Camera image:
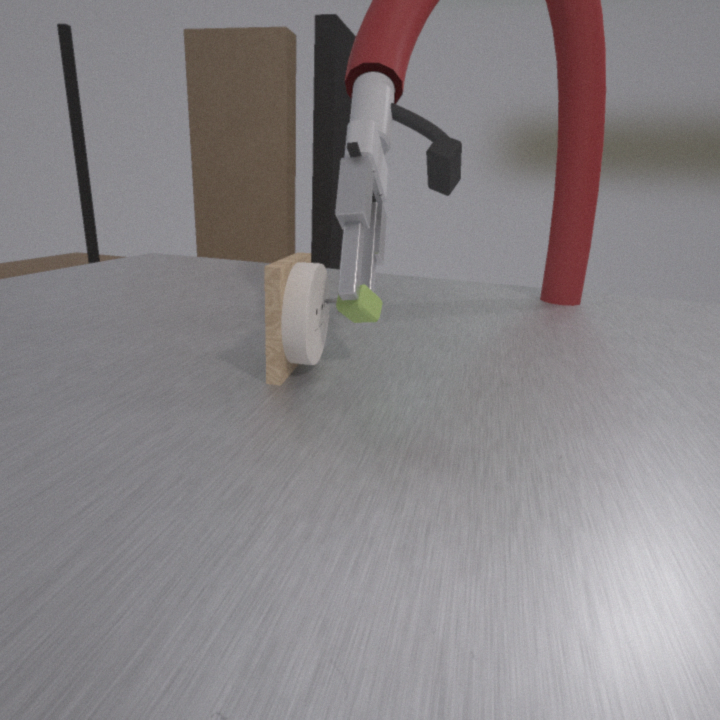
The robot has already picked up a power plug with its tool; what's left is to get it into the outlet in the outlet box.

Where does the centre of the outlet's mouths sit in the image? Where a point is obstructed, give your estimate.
(319, 309)
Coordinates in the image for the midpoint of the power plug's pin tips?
(332, 305)
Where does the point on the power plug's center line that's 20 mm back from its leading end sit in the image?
(350, 304)
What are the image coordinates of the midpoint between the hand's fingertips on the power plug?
(355, 310)
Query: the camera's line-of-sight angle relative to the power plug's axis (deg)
53
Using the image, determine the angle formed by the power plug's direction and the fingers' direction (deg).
97
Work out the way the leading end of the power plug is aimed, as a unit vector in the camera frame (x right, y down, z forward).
[-0.83, -0.01, 0.56]
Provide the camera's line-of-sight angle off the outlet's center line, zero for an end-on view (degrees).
77
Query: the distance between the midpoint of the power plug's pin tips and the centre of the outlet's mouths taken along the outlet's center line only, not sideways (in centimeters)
0.64
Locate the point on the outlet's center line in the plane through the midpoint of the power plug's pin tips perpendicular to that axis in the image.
(326, 309)
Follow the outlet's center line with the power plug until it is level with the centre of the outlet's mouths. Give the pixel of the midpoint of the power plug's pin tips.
(325, 305)
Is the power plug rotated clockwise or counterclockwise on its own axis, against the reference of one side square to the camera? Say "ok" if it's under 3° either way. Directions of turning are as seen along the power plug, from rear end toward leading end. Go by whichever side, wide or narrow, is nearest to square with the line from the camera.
clockwise
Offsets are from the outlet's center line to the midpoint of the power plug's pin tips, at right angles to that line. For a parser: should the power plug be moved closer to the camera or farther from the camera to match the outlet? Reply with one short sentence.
It should be moved closer to the camera.
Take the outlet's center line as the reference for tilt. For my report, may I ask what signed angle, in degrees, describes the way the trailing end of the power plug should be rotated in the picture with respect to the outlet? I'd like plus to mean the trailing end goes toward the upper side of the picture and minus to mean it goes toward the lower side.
-6°
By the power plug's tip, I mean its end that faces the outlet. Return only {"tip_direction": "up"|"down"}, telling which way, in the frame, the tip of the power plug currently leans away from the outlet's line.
{"tip_direction": "down"}
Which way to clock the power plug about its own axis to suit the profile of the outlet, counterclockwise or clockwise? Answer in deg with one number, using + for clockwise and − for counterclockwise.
-37
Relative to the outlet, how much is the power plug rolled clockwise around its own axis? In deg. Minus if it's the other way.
37
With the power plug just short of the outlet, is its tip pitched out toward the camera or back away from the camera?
Back away from the camera
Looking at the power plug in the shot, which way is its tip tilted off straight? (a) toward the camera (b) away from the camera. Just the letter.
b
